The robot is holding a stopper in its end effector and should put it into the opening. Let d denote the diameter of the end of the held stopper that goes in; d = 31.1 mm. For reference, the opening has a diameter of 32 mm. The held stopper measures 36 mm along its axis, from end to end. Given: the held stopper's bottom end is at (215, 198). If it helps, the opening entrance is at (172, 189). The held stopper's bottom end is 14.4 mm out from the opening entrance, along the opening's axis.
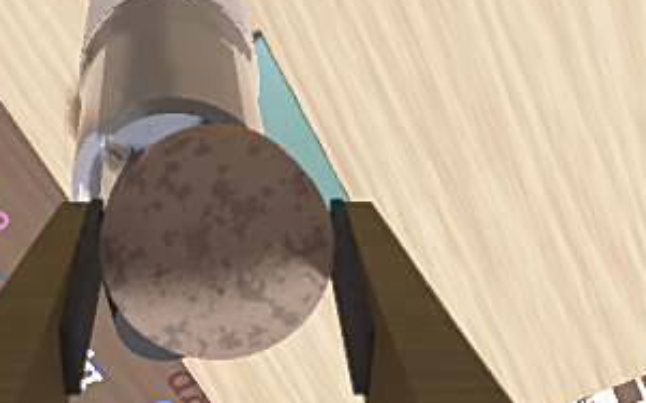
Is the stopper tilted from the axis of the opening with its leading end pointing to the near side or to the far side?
Far side
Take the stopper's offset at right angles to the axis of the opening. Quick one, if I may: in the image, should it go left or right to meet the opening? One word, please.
left
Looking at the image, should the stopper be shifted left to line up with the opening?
Yes
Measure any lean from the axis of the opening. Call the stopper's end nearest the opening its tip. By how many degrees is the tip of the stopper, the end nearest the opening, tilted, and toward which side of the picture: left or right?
2° to the right
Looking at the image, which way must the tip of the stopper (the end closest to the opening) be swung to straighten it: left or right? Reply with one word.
left
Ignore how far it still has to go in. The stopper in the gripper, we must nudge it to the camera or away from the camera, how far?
Away from the camera, 6.1 mm.
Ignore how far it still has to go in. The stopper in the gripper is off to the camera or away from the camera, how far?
To the camera, 6.1 mm.
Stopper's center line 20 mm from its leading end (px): (216, 224)
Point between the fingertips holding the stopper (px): (216, 227)
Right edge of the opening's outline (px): (256, 184)
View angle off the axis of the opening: 31°
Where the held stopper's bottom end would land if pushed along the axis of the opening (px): (211, 158)
